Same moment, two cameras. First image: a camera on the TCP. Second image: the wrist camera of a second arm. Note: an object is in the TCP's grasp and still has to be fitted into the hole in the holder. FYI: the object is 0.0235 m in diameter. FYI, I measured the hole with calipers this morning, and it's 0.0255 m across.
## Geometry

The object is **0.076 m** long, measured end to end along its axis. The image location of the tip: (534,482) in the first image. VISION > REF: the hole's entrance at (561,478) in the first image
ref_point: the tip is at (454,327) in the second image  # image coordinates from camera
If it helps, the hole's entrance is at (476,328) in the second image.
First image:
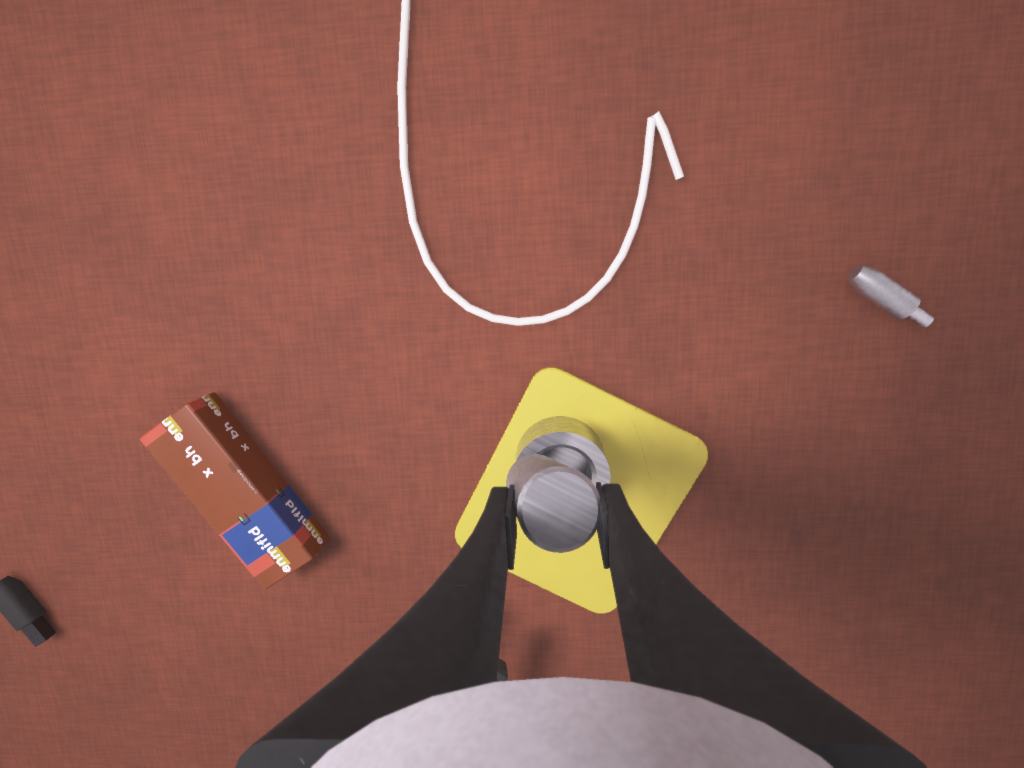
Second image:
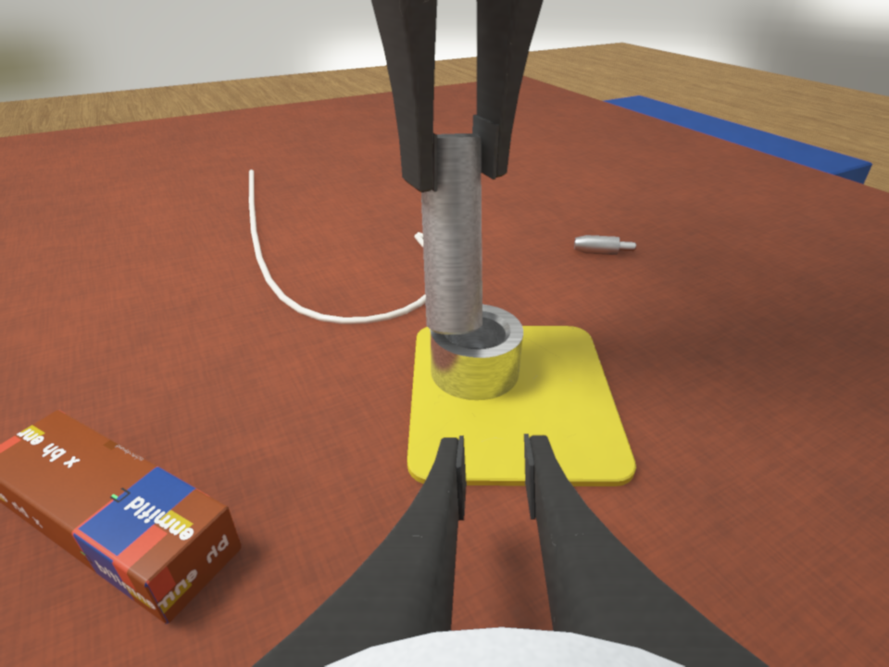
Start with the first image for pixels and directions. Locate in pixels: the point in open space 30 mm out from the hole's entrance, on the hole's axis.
(563,510)

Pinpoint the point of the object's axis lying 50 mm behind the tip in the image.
(549,498)

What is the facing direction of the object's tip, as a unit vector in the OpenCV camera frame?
[-0.04, 0.08, 1.00]

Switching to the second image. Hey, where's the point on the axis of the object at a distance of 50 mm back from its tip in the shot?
(451,205)

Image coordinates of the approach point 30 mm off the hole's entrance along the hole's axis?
(479,267)

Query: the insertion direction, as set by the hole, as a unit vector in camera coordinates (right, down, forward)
[0.00, 0.81, 0.58]

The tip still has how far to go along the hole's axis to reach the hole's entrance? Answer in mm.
4.5 mm

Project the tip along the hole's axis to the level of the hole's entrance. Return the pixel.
(454,335)

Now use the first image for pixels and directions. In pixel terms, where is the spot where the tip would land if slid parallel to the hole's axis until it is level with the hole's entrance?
(534,478)

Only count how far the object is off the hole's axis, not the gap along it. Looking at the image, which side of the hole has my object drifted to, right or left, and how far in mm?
Left, 10.9 mm

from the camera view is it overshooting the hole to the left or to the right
to the left

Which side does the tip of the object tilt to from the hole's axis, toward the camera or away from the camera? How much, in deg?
Away, 17 deg

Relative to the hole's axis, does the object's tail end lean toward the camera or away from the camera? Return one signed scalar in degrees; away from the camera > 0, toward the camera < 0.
-17
